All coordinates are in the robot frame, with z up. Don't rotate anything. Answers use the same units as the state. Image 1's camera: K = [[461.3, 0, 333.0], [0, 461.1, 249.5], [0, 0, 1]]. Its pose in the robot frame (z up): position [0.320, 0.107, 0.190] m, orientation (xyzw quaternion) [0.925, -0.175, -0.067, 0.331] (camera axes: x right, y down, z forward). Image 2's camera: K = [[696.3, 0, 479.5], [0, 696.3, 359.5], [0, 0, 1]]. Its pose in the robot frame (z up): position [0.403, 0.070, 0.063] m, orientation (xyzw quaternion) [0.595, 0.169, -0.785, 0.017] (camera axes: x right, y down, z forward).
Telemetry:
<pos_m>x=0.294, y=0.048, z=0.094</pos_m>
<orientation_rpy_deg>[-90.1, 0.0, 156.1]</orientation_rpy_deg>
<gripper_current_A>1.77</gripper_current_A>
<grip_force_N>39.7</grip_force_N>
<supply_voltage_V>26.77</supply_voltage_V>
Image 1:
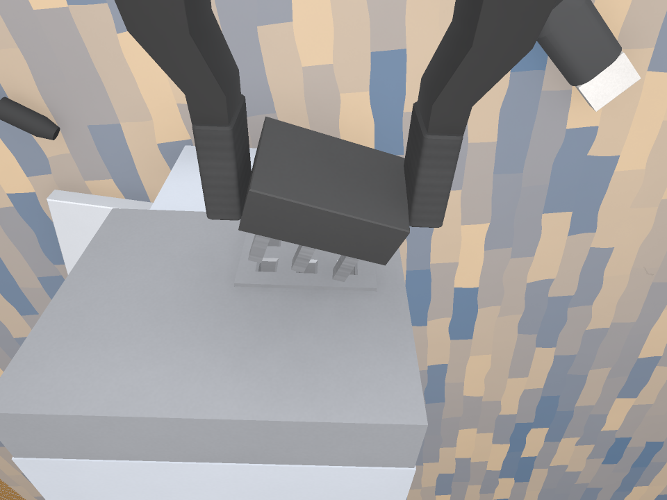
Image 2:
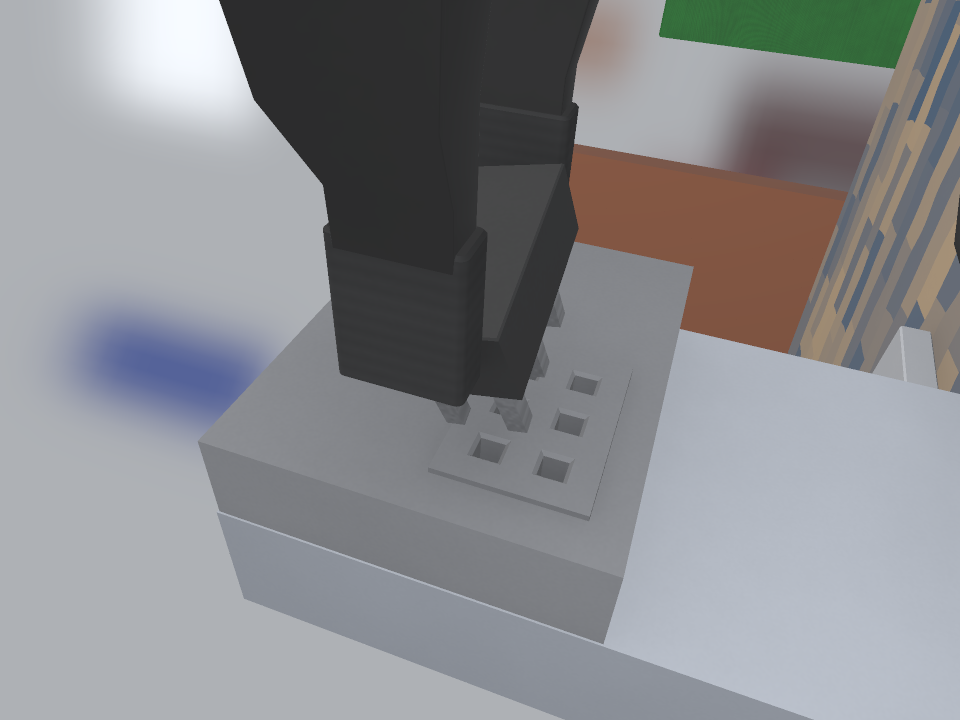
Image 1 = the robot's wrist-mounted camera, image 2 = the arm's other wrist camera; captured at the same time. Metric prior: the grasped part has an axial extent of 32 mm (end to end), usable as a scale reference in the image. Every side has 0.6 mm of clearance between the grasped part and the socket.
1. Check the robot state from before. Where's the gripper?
x=0.294, y=0.048, z=0.094

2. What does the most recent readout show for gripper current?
1.77 A
